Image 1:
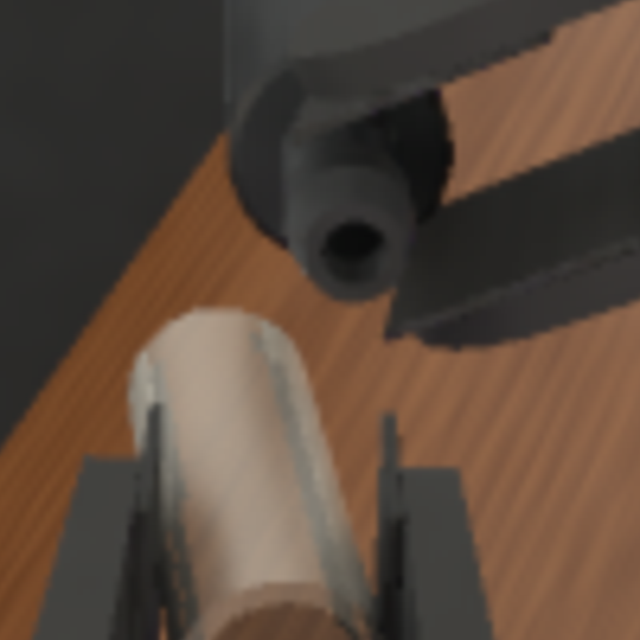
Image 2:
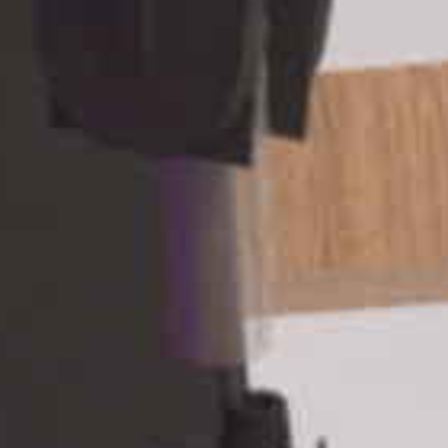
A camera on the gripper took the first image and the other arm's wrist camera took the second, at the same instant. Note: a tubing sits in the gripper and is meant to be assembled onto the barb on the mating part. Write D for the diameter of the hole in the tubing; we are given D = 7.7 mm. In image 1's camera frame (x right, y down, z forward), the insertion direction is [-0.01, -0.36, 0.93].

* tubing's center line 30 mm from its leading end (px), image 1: (269,620)
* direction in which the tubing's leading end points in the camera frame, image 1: [-0.09, -0.40, 0.91]
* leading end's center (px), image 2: (223,346)
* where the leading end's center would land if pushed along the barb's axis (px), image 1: (218,385)
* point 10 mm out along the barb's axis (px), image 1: (362,306)
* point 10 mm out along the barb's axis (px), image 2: (263,302)

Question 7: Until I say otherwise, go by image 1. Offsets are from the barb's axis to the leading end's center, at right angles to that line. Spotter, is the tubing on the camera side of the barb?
No

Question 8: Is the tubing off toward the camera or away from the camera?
away from the camera
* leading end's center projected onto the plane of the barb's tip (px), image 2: (222,356)
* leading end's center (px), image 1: (218,391)
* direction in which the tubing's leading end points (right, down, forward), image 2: [0.02, 0.85, 0.53]
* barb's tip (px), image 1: (354,253)

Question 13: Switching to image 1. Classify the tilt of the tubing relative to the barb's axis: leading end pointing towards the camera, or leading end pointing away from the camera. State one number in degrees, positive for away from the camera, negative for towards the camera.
-3

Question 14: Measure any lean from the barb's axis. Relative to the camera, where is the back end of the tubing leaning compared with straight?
Away from the camera
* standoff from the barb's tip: 1.2 mm

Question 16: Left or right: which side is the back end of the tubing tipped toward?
Right

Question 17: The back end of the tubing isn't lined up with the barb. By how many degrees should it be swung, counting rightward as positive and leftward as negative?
-4°
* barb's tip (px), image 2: (258,401)
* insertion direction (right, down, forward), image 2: [-0.05, 0.87, 0.49]

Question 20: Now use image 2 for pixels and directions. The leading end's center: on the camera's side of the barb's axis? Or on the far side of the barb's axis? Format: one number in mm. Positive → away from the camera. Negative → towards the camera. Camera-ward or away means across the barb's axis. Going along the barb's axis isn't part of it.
9.9
